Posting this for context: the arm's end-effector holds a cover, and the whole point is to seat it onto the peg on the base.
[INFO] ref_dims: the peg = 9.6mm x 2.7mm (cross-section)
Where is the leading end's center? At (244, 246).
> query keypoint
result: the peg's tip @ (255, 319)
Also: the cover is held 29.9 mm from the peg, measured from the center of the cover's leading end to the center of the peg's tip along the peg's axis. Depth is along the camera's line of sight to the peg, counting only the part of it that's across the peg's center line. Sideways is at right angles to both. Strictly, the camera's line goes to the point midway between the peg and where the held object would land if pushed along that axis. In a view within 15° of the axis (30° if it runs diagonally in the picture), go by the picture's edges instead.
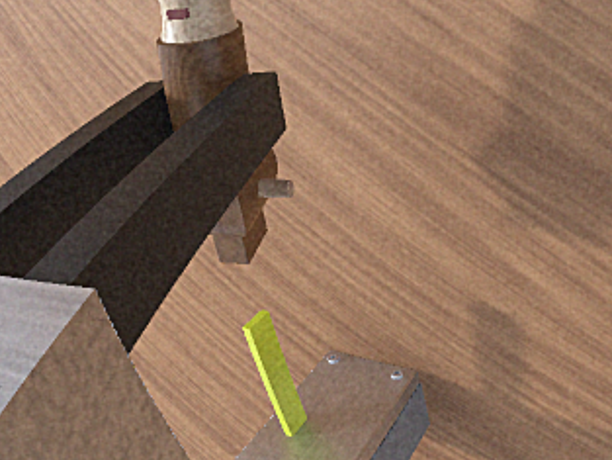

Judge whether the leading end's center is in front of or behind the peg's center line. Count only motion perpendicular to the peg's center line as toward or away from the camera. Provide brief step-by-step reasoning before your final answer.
Leading end at (244, 246), peg at (255, 319)
Gap along the axis ≈ 29.9 mm
Pushed straight on, it lands at (274, 339)
Its miss has a component of 24.9 px toward the viewer
Scale that way ≈ 2.0 px/mm
Offset = 24.9 / 2.0 = 12.4 mm
=> in front

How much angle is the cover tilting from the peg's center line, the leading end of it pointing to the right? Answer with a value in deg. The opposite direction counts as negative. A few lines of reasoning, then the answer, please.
Leading end at (244, 246)
50 mm back along its center line: (202, 52)
If it were straight, that would be at (199, 48)
The difference has a component of 2.5 px to the right
At about 4.38 px/mm, that's 2.5 / 4.38 = 0.6 mm
Its tail end leans asin(0.6 / 50) = 1° that way, so its leading end points to the left
=> -1

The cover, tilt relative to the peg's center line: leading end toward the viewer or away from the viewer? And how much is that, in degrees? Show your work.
If it were straight, the cover would be seen about 64° from end-on
It's seen about 57° from end-on
Its tail end leans 64 - 57 = 7° toward the viewer, so its leading end points away from the viewer
=> away, 7°

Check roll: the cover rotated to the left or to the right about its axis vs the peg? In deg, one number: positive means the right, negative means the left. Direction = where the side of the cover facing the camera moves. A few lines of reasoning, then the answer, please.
Across its leading end, its midline runs from (229, 245) to (259, 247)
Matched to the peg, that would run from (232, 242) to (256, 250)
So it's rolled about 19° to the right
=> 19

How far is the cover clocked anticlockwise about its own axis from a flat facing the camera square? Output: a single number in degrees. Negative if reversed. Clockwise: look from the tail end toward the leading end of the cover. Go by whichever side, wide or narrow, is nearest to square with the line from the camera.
-29

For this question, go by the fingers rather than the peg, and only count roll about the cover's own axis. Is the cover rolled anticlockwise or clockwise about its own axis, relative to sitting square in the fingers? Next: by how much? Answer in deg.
0°

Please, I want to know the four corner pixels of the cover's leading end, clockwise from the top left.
(240, 228), (268, 230), (249, 265), (219, 263)

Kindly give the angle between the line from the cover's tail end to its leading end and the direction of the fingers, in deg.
89°

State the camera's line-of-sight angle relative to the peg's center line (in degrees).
57°

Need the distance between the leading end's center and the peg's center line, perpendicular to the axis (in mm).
12.8 mm
